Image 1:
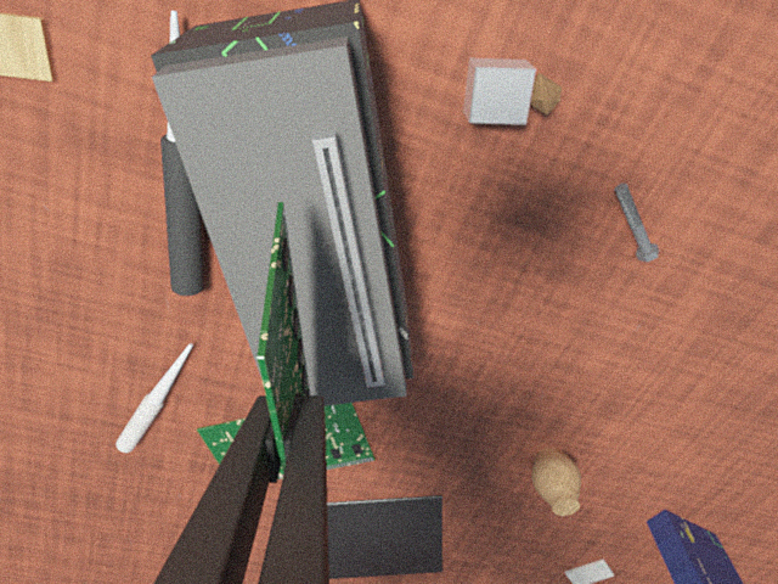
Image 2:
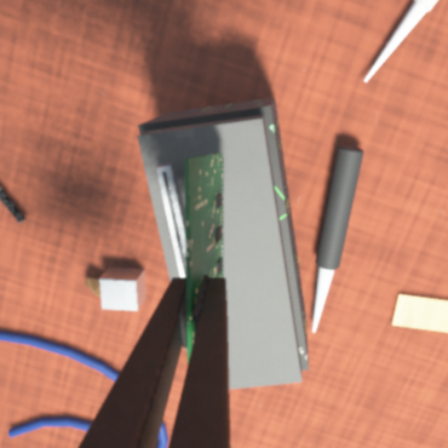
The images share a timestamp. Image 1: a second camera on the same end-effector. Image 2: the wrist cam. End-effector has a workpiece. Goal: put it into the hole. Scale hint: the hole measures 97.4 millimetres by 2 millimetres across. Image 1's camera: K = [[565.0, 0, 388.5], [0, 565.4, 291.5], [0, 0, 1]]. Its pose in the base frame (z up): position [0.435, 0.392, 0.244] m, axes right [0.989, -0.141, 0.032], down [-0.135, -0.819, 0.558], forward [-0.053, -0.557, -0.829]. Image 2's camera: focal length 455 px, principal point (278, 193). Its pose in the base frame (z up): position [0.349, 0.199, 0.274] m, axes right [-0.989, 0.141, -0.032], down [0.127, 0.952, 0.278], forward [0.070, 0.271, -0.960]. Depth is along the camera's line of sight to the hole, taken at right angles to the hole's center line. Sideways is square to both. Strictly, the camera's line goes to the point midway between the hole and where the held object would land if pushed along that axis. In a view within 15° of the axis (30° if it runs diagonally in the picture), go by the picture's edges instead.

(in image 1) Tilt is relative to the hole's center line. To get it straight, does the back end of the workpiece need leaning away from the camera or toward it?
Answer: Toward the camera

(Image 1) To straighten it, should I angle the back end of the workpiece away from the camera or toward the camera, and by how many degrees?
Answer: Toward the camera, 9.0 degrees

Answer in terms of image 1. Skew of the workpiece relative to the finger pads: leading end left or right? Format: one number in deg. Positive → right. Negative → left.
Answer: -3.7

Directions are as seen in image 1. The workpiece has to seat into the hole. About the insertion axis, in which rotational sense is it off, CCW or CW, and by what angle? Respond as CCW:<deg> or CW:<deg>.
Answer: CW:8.3

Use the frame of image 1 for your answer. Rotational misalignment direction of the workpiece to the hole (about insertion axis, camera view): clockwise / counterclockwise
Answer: clockwise

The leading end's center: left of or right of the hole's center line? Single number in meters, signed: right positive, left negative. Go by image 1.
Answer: -0.018

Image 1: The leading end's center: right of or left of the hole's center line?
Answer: Left

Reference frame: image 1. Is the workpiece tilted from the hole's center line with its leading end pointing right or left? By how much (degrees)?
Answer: 3.3° left

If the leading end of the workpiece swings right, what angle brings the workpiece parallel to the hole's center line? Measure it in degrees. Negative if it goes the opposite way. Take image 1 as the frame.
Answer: 3.3

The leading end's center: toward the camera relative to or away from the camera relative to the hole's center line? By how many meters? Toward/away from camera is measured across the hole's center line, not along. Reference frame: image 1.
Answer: 0.012 m away
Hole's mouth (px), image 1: (353, 281)
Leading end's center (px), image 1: (297, 319)
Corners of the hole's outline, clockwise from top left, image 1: (323, 155), (329, 154), (376, 377), (371, 378)
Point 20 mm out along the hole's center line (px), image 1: (352, 314)
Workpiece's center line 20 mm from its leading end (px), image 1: (294, 364)
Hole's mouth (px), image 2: (185, 270)
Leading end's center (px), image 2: (222, 261)
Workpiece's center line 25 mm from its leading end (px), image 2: (210, 277)
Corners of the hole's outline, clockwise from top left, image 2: (162, 176), (167, 176), (205, 353), (201, 354)
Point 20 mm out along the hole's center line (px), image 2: (175, 290)
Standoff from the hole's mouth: 0.009 m
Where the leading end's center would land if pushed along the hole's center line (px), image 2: (225, 252)
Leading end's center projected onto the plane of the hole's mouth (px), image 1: (300, 303)
